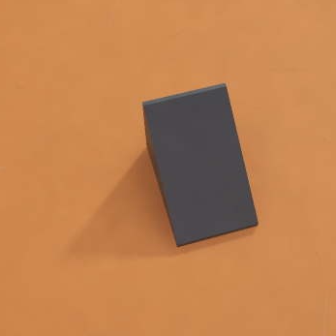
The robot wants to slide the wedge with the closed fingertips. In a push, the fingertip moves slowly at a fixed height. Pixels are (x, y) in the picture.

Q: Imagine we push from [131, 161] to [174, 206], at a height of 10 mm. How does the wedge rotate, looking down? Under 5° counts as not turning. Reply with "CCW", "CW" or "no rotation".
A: CCW
